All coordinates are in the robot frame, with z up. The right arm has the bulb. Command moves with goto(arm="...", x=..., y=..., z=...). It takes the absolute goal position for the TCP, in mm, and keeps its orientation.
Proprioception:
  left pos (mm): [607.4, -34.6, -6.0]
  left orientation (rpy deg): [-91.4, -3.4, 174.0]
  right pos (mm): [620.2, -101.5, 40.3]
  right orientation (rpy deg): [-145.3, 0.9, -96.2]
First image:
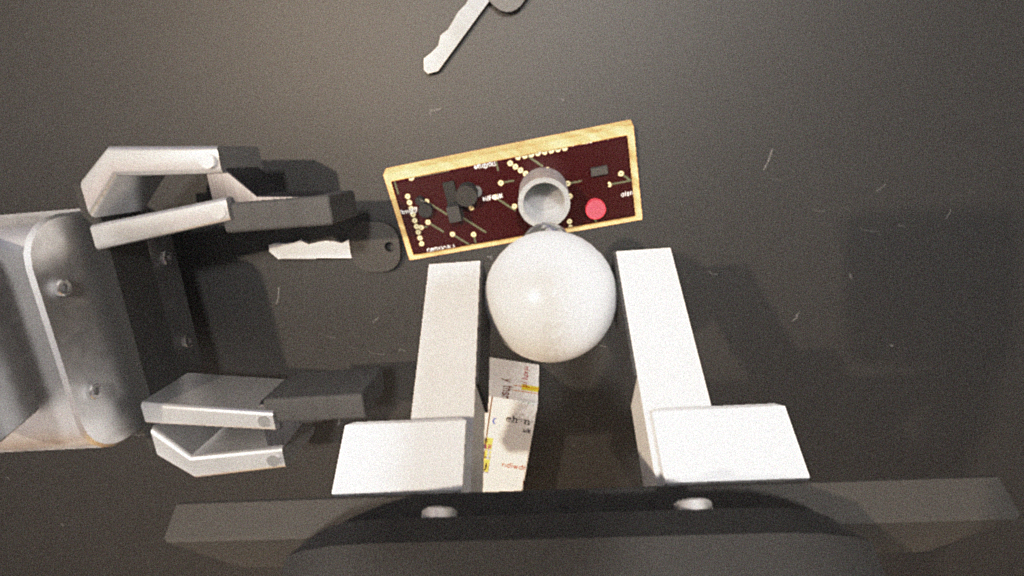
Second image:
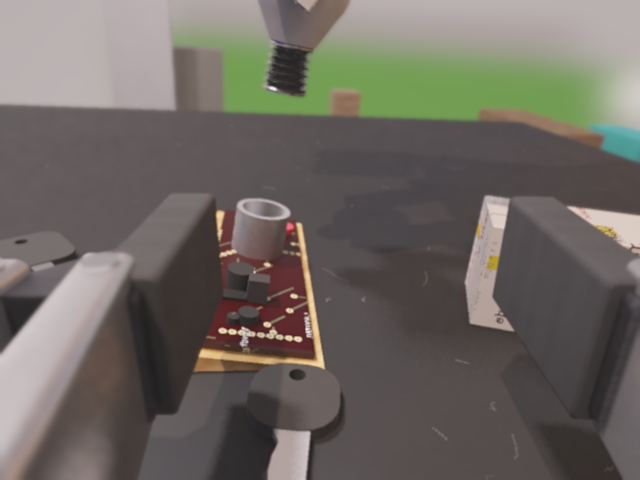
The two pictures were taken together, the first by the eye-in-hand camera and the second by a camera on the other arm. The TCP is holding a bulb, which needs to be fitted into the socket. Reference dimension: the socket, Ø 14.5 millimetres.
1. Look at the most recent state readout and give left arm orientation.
[-91.4, -3.4, 174.0]

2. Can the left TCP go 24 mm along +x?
goto(arm="left", x=631.4, y=-34.6, z=-6.0)
